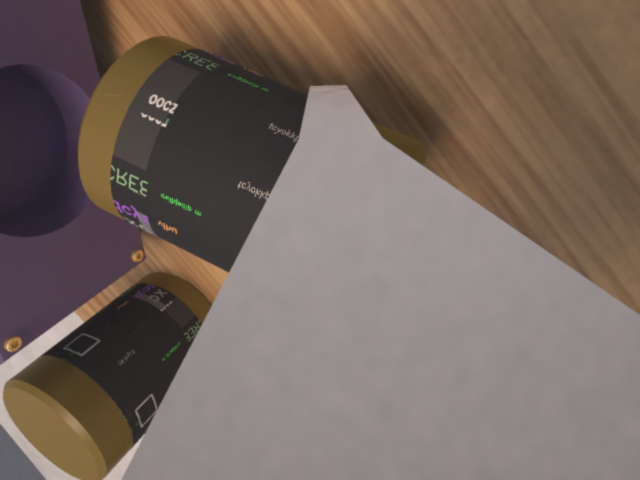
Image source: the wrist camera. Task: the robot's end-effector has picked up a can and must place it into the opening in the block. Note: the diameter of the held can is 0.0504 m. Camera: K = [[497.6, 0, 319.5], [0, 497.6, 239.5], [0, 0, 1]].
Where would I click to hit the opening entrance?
(37, 154)
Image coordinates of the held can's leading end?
(141, 126)
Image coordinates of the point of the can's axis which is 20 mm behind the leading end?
(202, 154)
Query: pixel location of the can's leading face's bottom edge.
(112, 202)
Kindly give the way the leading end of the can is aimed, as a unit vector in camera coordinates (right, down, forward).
[-0.89, -0.42, 0.16]
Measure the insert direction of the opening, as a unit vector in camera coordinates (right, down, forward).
[-0.90, -0.22, 0.39]
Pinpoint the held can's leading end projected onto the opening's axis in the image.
(129, 174)
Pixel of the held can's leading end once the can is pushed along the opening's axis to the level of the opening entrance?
(48, 110)
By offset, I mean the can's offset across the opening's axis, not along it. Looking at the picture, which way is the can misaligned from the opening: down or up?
Up
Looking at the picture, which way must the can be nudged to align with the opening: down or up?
Down
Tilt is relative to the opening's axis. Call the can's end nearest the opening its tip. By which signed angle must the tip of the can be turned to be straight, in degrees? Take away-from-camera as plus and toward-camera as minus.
+12°
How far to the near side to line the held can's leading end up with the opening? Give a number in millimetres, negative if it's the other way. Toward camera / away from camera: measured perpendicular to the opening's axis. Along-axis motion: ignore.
1.8
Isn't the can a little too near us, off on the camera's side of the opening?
No
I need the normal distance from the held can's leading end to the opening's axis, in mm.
13.9 mm
